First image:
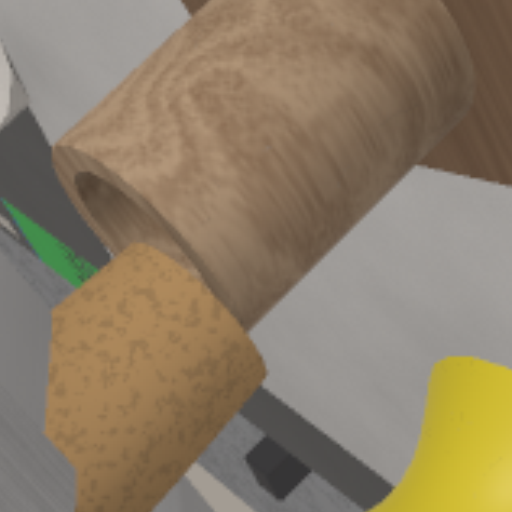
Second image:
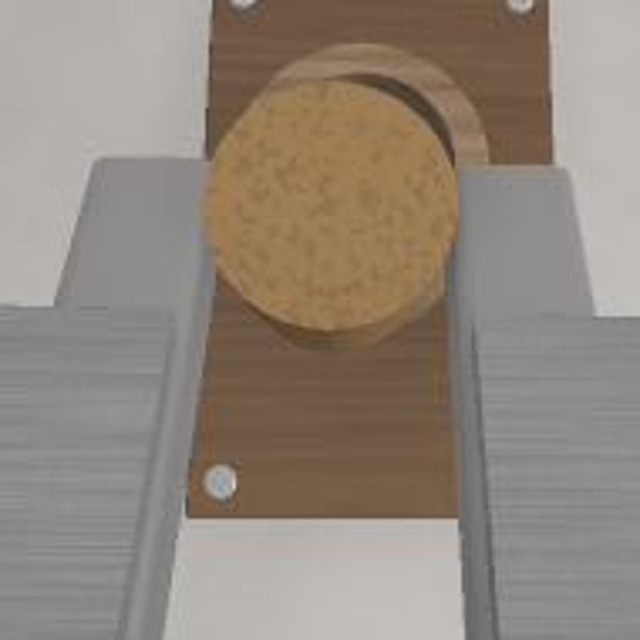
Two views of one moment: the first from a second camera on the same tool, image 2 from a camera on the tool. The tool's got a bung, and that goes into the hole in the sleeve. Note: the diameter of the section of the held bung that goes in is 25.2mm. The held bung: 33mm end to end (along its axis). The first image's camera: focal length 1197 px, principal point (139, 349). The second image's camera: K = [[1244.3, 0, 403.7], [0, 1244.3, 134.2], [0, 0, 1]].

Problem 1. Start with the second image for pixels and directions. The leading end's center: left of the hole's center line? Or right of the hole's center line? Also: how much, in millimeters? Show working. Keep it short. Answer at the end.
Leading end at (334, 264), hole at (360, 161)
Gap along the axis ≈ 3.7 mm
Pushed straight in, it lands at (334, 269)
Its miss has a component of 24.4 px left
Scale that way ≈ 7.47 px/mm
Offset = 24.4 / 7.47 = 3.3 mm
=> left, 3.3 mm
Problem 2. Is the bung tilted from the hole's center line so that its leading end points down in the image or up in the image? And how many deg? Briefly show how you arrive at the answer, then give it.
Leading end at (334, 264)
30 mm back along its center line: (331, 208)
If it were straight, that would be at (331, 208)
The difference has a component of 0.0 px up in the image
At about 9.14 px/mm, that's 0.0 / 9.14 = 0.0 mm
Its rear end leans asin(0.0 / 30) = 0° that way
=> 0 deg
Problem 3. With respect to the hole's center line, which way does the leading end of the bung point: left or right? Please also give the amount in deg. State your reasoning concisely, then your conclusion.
Leading end at (334, 264)
30 mm back along its center line: (331, 208)
If it were straight, that would be at (331, 208)
The difference has a component of 0.0 px left
At about 9.42 px/mm, that's 0.0 / 9.42 = 0.0 mm
Its rear end leans asin(0.0 / 30) = 0° that way
=> 0 deg
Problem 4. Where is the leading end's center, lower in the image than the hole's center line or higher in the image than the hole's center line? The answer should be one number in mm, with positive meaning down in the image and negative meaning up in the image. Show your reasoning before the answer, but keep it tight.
Leading end at (334, 264), hole at (360, 161)
Gap along the axis ≈ 3.7 mm
Pushed straight in, it lands at (334, 269)
Its miss has a component of 108.6 px down in the image
Scale that way ≈ 7.26 px/mm
Offset = 108.6 / 7.26 = 15.0 mm
=> +15.0
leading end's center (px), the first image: (197, 312)
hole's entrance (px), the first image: (144, 246)
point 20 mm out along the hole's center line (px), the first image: (33, 352)
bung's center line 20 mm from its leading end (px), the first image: (79, 429)
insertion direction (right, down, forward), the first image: [0.70, -0.69, 0.18]
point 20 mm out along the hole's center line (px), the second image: (362, 115)
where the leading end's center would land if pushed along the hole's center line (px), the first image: (218, 291)
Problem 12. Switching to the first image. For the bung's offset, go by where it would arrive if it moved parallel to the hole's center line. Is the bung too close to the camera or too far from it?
Too close
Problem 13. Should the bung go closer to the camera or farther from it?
Farther
